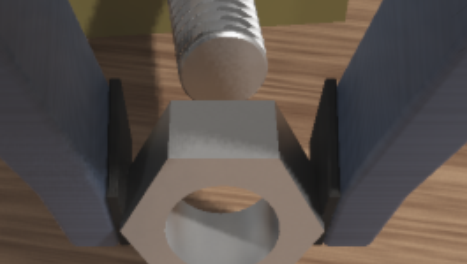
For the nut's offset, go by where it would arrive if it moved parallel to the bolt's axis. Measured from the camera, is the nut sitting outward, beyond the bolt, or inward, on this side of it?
Inward
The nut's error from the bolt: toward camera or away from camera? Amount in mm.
Toward camera, 1.6 mm.
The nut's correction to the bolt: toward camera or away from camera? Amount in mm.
Away from camera, 1.6 mm.
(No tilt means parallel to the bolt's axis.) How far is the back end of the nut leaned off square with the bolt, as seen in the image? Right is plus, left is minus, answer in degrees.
-5°
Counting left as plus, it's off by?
3.9 mm
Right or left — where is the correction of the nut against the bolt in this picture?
Right
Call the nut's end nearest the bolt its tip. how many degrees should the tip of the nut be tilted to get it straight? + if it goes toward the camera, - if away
+7°
